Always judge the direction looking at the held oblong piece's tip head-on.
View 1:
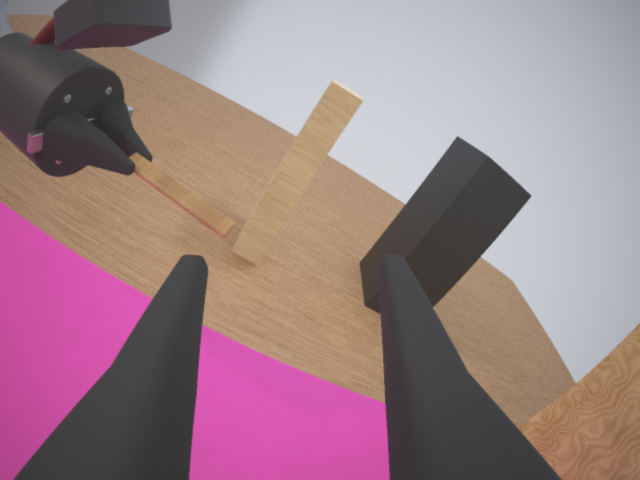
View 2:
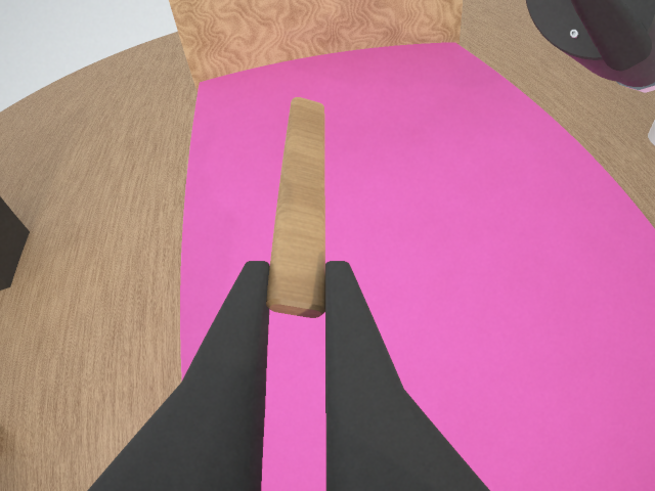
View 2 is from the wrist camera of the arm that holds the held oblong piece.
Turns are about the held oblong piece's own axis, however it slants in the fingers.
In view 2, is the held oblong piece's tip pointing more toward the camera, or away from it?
Away

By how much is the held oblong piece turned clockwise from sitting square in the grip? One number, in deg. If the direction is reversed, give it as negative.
-18.9
